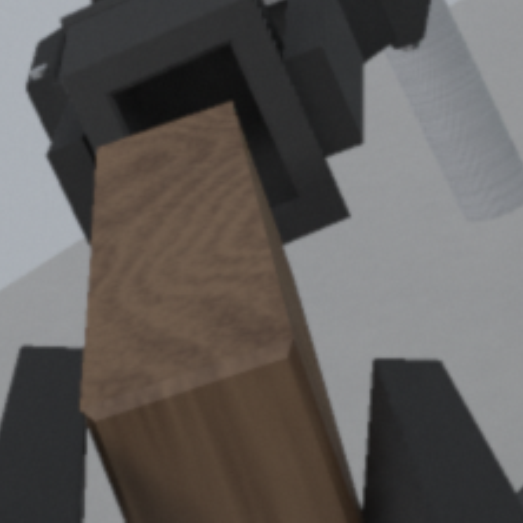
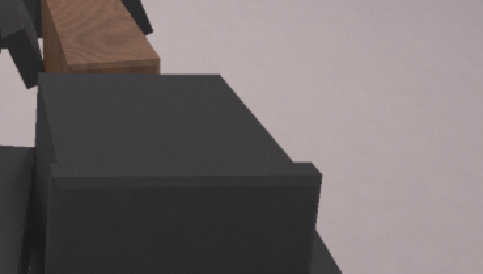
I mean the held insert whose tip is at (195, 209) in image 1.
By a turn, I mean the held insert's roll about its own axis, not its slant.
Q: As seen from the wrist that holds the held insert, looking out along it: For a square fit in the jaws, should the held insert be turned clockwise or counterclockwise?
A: clockwise
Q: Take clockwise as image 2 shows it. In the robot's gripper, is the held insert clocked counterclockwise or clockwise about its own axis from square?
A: clockwise
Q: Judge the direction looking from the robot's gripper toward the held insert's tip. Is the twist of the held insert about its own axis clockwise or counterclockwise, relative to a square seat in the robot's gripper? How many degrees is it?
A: 22° counterclockwise
